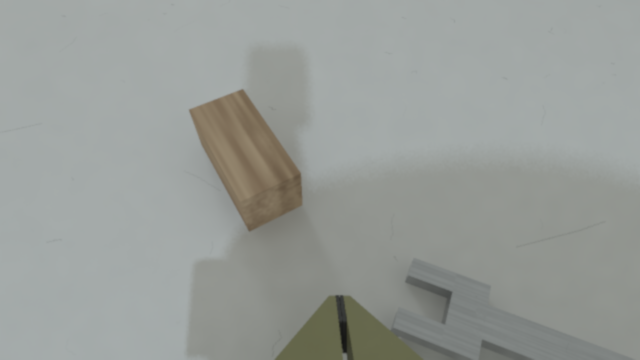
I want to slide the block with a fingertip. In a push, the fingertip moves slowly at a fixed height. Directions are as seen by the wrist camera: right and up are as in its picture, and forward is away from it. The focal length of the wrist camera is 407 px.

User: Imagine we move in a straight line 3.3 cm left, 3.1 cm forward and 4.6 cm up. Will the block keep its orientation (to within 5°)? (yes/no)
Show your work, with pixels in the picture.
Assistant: The push goes from (339, 309) to (269, 196).
In the picture, it goes mostly up.
The center of mass is at (245, 157).
The push's line passes through the center of mass.
Pushing up, through the center of mass, slides it with almost no turn.
Answer: yes

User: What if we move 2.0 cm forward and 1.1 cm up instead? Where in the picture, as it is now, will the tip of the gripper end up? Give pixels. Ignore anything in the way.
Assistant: (337, 272)
